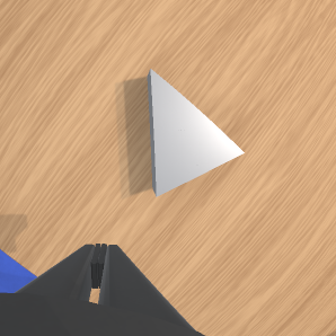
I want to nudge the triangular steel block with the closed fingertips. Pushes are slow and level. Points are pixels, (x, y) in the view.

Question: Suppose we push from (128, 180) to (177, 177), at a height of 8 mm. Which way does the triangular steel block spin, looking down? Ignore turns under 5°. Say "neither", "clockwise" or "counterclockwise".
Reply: counterclockwise
